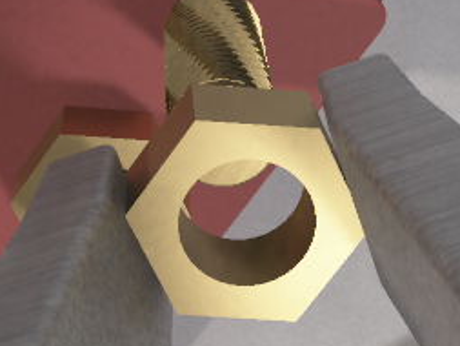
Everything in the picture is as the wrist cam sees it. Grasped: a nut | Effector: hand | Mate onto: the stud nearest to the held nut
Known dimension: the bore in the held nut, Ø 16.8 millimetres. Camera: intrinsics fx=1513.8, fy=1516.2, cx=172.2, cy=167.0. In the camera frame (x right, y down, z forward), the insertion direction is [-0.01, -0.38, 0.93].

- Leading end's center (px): (239, 180)
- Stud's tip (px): (223, 135)
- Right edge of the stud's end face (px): (276, 129)
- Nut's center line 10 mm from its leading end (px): (245, 211)
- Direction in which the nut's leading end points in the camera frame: [-0.03, -0.38, 0.93]
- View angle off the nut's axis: 23°
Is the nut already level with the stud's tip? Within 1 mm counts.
No
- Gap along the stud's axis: 11.1 mm
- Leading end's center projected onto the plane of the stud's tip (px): (235, 149)
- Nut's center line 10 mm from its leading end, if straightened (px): (243, 211)
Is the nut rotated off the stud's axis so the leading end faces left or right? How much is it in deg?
Left, 1°
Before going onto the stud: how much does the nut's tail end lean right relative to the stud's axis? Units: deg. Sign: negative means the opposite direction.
+1
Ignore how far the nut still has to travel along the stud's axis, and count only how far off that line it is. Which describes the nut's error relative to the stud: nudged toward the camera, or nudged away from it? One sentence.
It's nudged away from the camera.
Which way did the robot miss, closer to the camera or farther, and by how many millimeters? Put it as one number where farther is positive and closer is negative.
+2.1 mm
